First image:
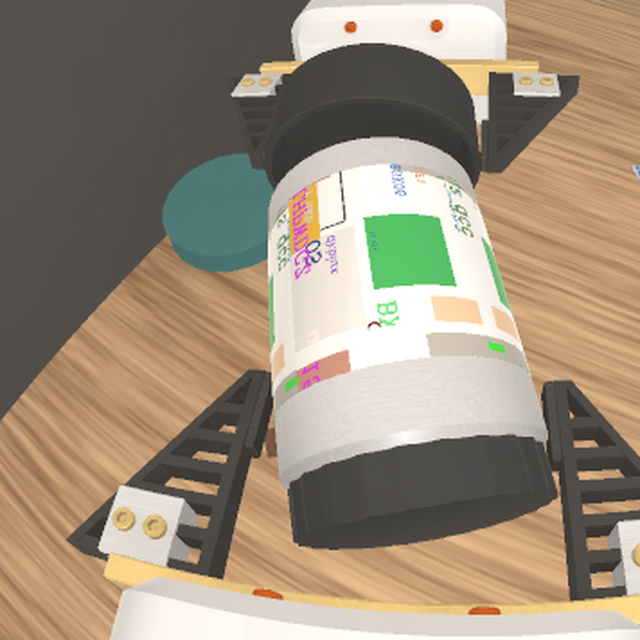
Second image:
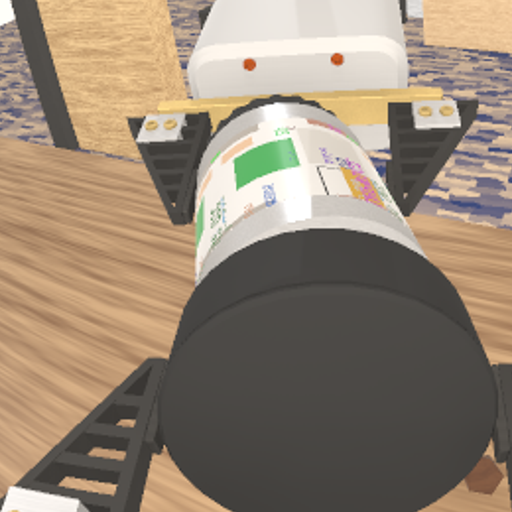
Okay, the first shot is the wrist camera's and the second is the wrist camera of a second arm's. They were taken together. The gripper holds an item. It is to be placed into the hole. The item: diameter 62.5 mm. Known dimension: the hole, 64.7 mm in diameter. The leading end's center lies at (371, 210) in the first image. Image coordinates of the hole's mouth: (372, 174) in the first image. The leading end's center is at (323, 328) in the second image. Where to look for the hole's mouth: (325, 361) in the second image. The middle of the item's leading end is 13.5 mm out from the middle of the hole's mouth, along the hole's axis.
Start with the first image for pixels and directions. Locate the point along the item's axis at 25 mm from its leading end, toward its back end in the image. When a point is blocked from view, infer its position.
(382, 278)
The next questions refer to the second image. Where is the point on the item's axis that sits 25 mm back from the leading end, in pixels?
(307, 271)
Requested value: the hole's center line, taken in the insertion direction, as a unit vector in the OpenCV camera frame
[0.11, 0.37, -0.92]
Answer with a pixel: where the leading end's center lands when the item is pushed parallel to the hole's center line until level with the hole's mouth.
(325, 362)
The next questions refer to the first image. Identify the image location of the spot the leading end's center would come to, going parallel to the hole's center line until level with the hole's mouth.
(372, 174)
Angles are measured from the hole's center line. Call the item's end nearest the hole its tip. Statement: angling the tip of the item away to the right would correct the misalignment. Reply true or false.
true
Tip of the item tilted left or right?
Left
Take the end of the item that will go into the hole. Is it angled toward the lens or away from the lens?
Away from the lens
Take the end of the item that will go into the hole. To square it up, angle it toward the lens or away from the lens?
Toward the lens
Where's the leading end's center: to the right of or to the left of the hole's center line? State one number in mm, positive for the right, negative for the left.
0
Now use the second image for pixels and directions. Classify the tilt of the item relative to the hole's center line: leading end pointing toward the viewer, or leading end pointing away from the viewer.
Away
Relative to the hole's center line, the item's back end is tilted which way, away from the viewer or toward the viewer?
Toward
